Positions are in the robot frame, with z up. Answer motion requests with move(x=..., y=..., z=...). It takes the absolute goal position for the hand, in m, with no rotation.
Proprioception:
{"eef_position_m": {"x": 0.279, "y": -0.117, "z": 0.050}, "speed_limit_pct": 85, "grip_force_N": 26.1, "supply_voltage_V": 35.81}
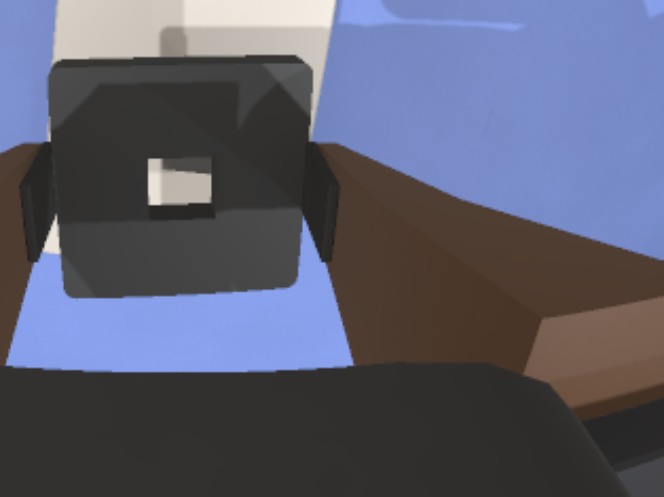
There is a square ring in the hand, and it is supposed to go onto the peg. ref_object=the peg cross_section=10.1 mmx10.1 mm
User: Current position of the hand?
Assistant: {"x": 0.279, "y": -0.117, "z": 0.050}

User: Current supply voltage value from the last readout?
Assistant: 35.81 V

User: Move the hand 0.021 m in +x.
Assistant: move(x=0.300, y=-0.117, z=0.050)
